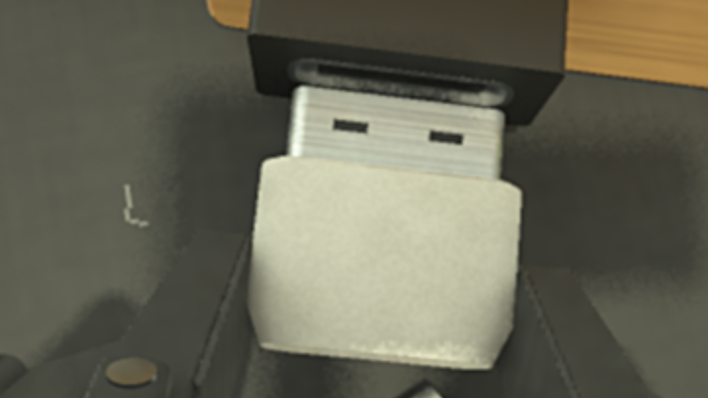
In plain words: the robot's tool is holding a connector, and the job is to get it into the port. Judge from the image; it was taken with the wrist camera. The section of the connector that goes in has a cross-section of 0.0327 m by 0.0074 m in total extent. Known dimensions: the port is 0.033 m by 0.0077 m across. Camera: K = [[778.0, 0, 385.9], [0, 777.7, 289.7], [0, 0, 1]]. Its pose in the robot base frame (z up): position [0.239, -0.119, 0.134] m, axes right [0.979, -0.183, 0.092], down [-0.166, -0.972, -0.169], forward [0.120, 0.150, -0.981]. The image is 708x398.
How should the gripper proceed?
It's lined up and straight, so guide it straight in.

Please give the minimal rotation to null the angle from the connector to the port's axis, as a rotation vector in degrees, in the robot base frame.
[0, 0, 0]

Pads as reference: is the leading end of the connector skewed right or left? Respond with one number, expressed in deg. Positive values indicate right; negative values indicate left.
0

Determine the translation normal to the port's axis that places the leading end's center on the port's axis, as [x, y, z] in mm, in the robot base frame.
[0.0, 0.0, 0.1]

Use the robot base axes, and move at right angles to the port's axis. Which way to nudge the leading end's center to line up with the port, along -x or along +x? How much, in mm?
0.0 mm
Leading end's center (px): (399, 106)
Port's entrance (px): (401, 84)
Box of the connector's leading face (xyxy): [293, 85, 503, 126]
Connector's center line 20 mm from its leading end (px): (387, 231)
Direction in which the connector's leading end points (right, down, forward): [0.09, -0.98, 0.18]
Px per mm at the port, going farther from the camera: 2.8

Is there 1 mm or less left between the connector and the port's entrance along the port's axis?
No
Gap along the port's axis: 3.6 mm
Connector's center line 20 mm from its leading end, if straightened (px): (387, 231)
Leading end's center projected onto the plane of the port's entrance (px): (401, 85)
